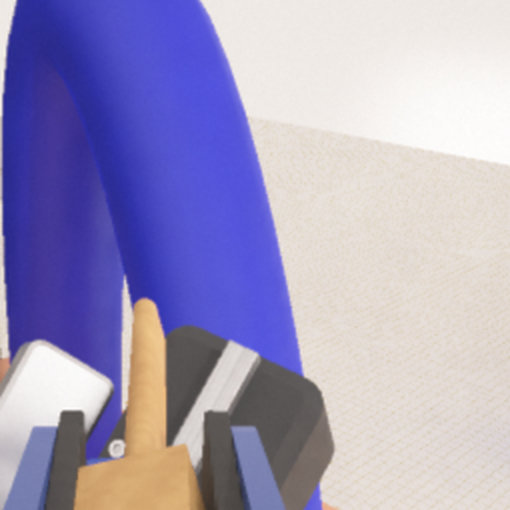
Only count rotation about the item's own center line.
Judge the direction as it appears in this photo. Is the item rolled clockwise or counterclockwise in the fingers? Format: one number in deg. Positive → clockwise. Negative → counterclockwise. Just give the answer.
-15.3
